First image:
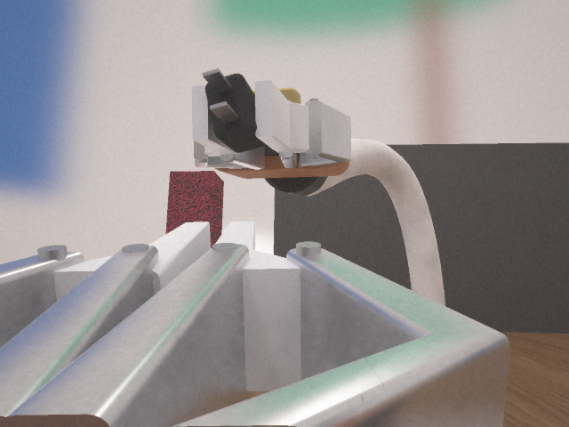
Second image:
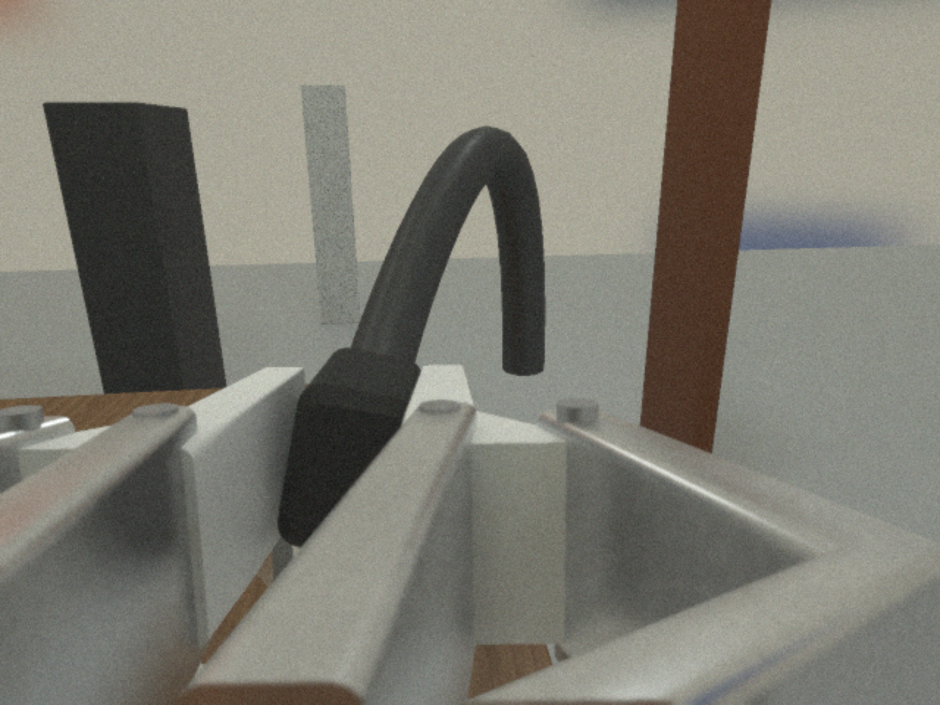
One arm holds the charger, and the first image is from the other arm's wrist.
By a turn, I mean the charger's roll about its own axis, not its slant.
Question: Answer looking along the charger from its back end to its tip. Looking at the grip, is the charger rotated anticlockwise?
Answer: no
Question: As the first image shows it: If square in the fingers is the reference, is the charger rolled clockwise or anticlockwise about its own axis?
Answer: anticlockwise
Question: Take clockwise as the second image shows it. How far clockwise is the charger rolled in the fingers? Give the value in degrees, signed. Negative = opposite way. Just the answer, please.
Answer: 13
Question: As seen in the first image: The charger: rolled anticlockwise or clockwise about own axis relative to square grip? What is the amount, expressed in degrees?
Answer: anticlockwise, 13°
